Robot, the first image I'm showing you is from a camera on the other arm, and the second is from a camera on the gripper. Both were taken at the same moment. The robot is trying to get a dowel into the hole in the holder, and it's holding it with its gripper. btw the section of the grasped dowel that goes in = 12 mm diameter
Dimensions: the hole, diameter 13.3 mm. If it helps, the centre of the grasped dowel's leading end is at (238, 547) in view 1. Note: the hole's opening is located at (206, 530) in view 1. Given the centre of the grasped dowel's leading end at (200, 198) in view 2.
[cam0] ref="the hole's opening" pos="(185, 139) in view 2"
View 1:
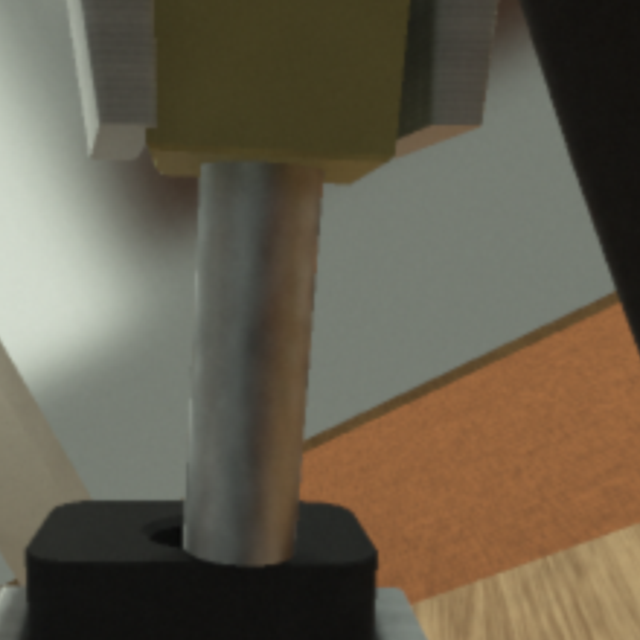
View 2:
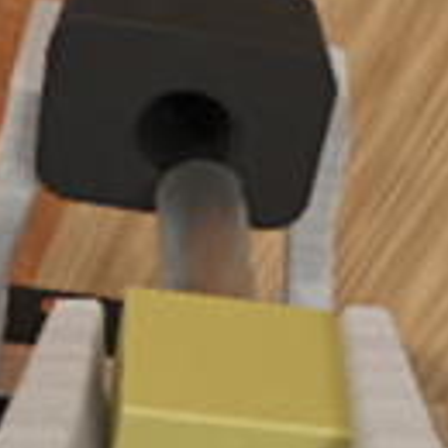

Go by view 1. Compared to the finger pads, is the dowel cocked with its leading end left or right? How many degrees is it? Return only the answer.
left, 4 deg
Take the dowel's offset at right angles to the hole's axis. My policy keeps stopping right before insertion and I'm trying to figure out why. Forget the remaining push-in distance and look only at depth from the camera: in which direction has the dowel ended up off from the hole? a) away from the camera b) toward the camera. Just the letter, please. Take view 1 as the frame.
b
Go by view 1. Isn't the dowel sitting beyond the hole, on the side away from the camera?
No
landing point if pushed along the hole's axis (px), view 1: (238, 551)
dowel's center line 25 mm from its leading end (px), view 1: (253, 310)
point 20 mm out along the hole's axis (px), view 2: (182, 213)
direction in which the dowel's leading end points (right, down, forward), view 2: [-0.04, -0.50, 0.86]
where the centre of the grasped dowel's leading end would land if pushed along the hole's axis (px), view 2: (200, 197)
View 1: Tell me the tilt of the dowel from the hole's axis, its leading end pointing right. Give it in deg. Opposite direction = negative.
-3
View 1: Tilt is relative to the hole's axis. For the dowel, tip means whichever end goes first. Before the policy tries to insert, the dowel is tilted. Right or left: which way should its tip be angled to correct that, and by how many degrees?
Right, 3 degrees
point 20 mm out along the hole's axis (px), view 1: (208, 356)
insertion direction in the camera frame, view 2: [0.00, -0.49, 0.87]
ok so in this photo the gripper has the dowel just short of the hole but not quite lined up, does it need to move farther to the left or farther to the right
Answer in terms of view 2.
farther to the left
